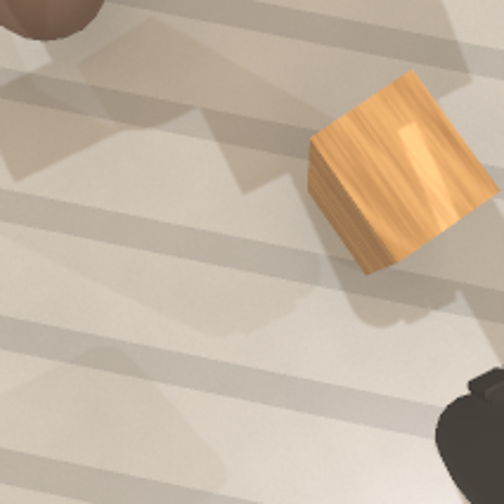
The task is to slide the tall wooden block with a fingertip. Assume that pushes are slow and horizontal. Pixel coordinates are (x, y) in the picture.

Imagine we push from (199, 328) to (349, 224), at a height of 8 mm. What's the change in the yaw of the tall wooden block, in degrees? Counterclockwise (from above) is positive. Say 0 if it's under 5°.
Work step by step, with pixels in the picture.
In the picture, it goes mostly right.
The center of mass is at (384, 190). Projected to the push's height, it's at (374, 204).
The push's line passes through the center of mass.
Pushing right, through the center of mass, slides it with almost no turn.
Answer: 0
